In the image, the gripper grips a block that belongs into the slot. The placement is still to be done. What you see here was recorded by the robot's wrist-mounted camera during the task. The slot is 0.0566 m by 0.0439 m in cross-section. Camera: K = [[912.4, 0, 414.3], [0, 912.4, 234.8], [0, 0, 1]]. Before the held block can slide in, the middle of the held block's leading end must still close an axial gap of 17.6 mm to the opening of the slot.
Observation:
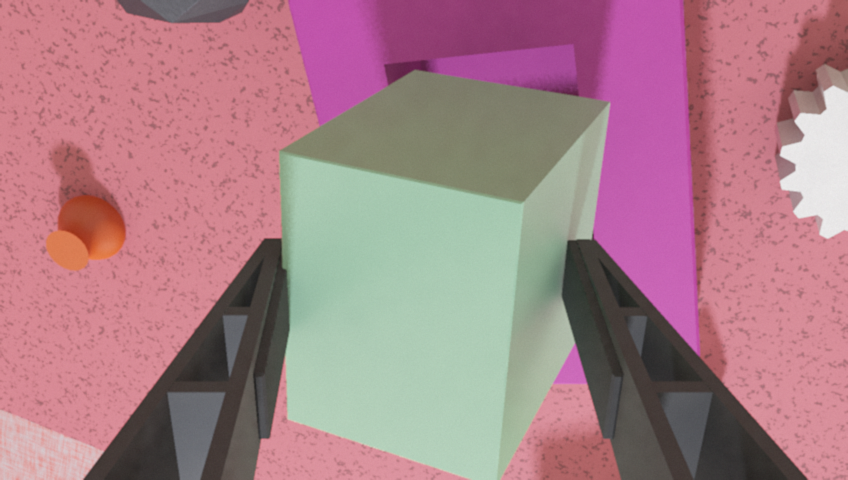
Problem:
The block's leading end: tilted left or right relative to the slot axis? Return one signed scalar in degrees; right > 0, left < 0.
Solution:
11.8
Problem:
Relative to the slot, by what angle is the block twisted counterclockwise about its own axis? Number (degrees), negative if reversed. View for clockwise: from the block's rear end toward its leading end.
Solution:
-11.4
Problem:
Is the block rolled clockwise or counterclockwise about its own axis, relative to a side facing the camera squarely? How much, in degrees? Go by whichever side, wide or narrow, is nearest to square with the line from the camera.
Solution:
counterclockwise, 33.8 degrees
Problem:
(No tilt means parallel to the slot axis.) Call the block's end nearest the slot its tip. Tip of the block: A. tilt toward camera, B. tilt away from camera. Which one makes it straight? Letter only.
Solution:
A
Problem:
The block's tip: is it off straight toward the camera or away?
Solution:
Away, by 2.3°.
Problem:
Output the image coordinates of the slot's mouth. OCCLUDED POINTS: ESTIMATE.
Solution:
(493, 167)
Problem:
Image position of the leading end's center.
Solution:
(499, 205)
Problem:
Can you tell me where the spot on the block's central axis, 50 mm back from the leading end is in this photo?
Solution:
(405, 308)
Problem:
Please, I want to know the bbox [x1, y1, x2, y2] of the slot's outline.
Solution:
[383, 44, 597, 270]
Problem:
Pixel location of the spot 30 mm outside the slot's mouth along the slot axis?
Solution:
(470, 229)
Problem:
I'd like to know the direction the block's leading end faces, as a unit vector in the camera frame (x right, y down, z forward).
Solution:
[0.41, -0.39, 0.82]
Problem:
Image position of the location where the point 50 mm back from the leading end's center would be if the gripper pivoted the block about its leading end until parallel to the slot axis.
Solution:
(454, 339)
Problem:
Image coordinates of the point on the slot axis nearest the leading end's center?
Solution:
(481, 201)
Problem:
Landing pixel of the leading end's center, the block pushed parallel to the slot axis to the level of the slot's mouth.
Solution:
(510, 171)
